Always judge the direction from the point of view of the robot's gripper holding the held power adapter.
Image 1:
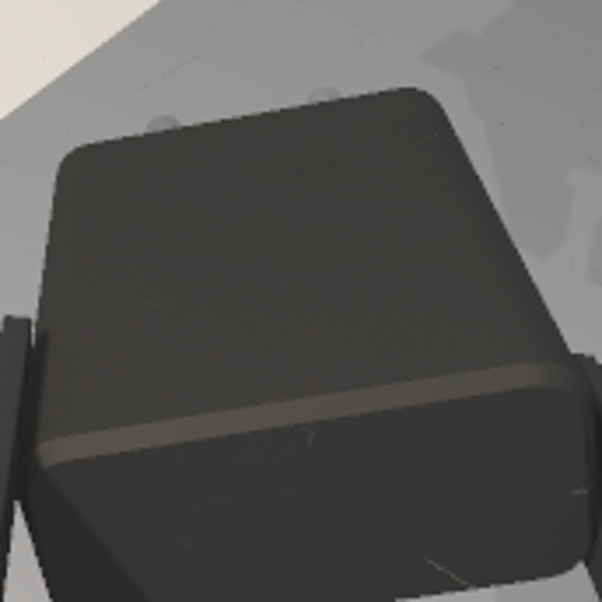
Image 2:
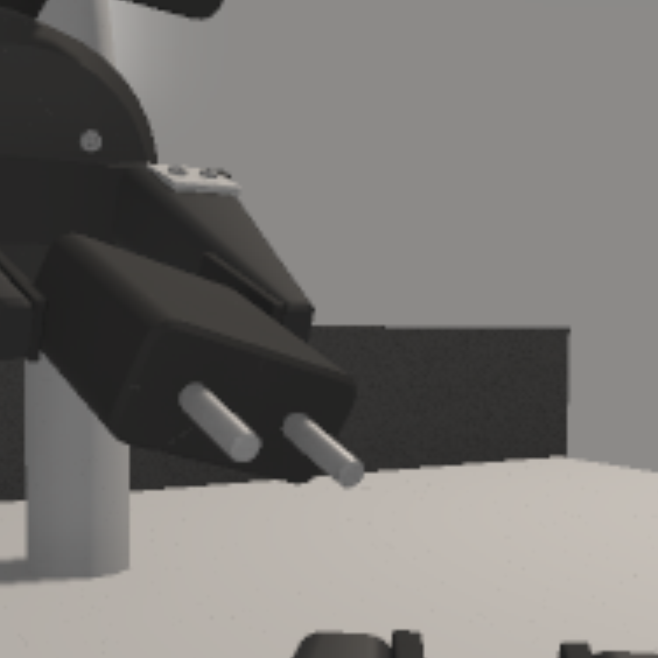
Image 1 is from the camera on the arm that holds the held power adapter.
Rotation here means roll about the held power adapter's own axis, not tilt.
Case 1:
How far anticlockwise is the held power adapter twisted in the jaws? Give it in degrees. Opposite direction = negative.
16
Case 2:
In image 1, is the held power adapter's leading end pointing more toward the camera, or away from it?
Away
